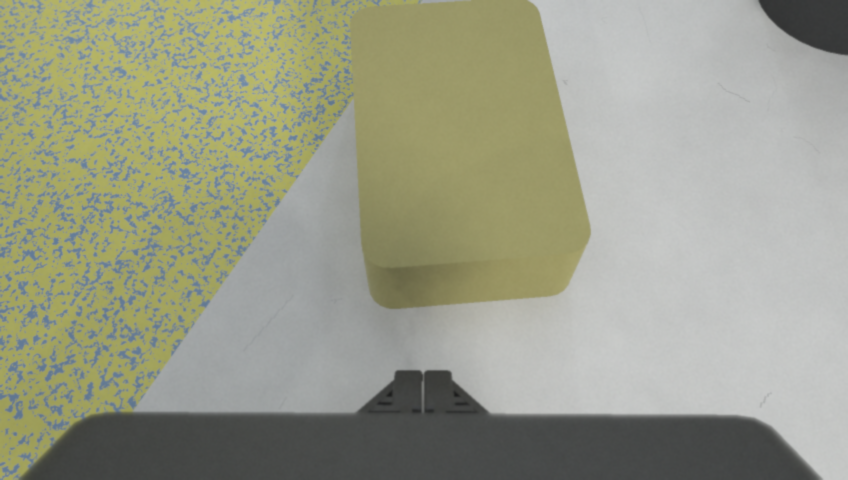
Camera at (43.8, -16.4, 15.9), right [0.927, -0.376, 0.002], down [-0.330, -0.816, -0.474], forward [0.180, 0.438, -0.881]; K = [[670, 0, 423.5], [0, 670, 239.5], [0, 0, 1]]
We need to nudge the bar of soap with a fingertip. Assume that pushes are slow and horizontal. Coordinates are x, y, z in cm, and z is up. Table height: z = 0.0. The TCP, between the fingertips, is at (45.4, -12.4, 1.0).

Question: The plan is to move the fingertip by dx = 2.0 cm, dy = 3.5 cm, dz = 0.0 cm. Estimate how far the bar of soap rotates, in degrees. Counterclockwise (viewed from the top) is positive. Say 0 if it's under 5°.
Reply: 0

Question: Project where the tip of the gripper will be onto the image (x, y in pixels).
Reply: (443, 232)

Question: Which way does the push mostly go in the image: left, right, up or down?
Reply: up

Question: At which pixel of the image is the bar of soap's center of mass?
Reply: (457, 145)
